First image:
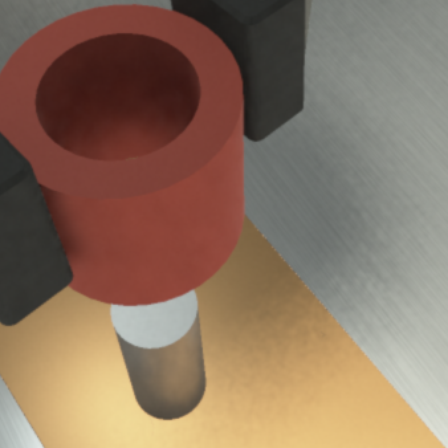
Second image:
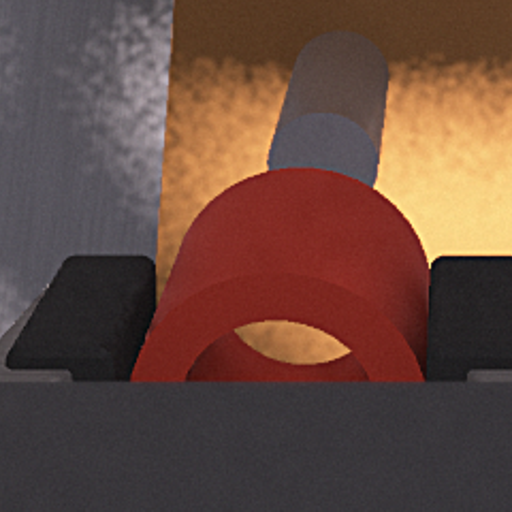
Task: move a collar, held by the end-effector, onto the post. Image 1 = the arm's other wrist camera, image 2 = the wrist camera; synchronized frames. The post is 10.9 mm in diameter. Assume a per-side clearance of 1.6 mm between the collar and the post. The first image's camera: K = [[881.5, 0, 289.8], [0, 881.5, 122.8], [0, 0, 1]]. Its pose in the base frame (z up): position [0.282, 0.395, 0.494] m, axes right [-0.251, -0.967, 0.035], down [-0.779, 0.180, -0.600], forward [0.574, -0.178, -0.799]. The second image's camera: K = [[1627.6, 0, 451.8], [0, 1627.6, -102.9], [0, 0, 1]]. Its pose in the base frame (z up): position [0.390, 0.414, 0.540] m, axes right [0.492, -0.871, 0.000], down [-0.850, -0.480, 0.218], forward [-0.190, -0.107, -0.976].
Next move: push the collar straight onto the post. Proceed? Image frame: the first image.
Yes. It's lined up and straight, so guide it straight on.
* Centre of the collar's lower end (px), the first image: (141, 212)
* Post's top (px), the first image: (154, 307)
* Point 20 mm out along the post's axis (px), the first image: (137, 227)
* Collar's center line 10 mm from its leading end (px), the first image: (131, 157)
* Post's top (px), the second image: (322, 165)
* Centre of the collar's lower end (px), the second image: (302, 286)
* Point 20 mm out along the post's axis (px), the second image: (304, 253)
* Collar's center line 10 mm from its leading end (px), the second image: (291, 345)
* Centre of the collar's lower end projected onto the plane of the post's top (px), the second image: (324, 175)
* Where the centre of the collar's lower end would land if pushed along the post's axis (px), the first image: (160, 311)

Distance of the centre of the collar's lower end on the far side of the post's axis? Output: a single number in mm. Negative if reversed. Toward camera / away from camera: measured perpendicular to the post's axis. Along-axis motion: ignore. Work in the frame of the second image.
1.0

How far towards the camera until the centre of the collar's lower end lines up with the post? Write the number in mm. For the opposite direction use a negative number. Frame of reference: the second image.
1.0
